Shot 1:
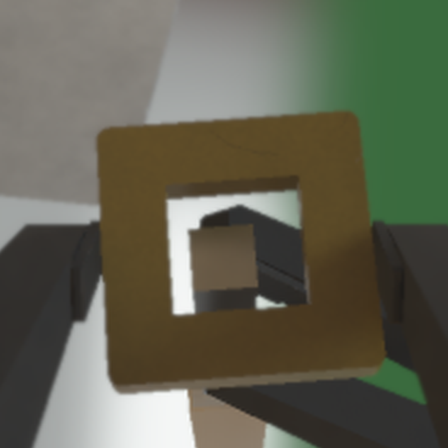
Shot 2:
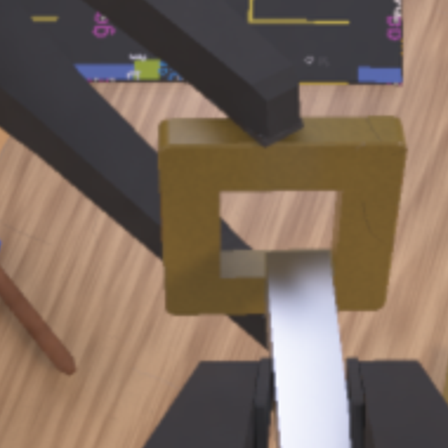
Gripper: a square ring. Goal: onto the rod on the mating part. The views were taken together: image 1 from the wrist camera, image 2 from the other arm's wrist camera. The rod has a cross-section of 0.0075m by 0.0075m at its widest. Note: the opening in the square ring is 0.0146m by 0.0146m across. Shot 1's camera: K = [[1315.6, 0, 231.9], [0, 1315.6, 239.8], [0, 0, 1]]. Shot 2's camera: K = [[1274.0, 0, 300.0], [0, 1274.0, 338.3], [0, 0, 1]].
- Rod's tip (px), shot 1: [222, 257]
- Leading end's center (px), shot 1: [237, 257]
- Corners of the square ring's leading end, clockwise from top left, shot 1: [100, 145], [354, 127], [382, 376], [112, 396]
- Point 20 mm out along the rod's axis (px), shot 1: [220, 198]
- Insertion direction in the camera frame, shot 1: [0.00, 0.31, 0.95]
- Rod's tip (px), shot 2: [295, 273]
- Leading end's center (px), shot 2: [280, 235]
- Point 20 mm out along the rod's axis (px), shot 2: [284, 164]
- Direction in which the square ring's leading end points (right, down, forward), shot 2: [0.08, 0.75, -0.66]
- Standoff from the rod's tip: 5.1 mm
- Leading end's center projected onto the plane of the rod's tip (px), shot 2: [282, 264]
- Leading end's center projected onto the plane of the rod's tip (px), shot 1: [236, 270]

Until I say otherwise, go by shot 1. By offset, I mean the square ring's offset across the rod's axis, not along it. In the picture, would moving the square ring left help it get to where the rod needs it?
Yes

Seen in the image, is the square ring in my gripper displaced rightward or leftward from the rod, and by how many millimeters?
Rightward, 1.6 mm

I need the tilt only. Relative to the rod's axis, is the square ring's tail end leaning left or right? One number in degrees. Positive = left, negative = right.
0

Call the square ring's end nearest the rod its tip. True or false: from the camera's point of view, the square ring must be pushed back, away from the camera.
True

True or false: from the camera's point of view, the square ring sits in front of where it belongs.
True

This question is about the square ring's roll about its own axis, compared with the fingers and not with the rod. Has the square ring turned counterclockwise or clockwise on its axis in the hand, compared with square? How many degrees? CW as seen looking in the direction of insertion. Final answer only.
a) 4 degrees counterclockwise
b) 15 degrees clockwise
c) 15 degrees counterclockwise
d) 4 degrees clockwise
a
